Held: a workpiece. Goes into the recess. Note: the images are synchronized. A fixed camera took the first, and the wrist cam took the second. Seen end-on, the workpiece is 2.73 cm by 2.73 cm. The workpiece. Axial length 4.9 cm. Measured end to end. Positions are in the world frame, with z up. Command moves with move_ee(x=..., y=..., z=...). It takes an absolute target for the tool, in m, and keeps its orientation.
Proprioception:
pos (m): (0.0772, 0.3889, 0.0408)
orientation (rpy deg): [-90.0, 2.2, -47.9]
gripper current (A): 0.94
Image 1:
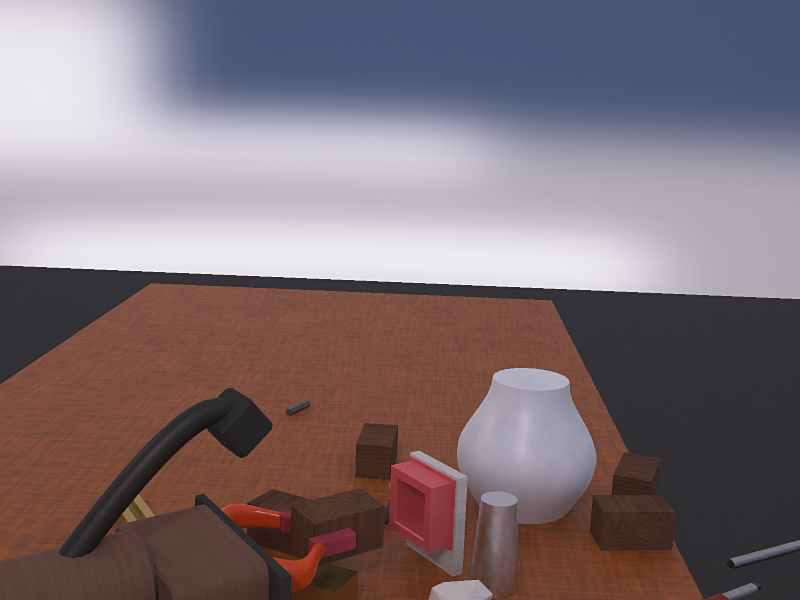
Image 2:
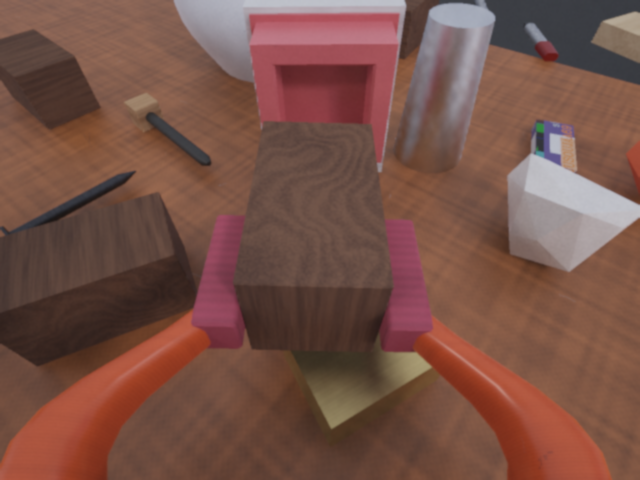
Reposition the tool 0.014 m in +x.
move_ee(x=0.0912, y=0.3889, z=0.0408)
